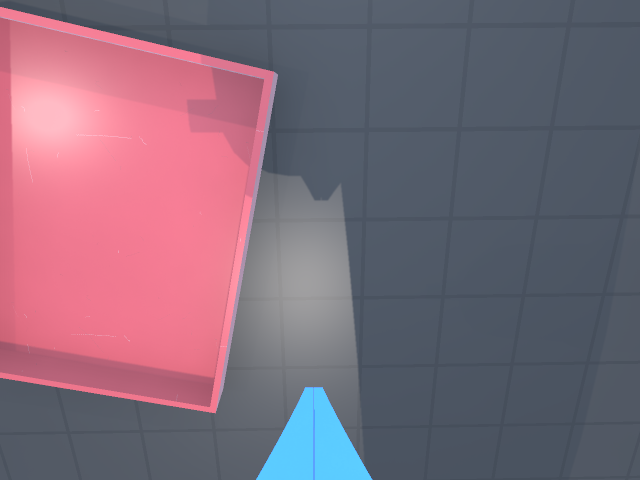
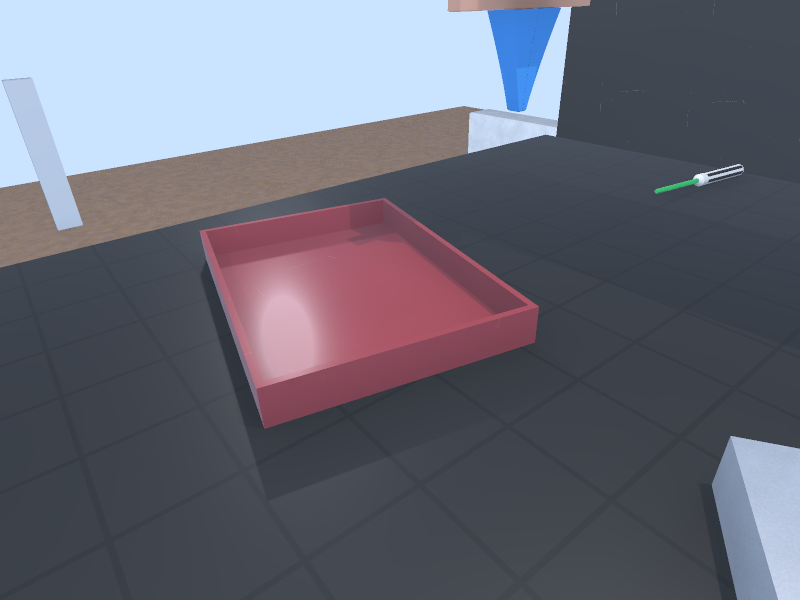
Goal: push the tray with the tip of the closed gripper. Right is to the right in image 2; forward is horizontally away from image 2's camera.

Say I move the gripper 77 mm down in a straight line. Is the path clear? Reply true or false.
true
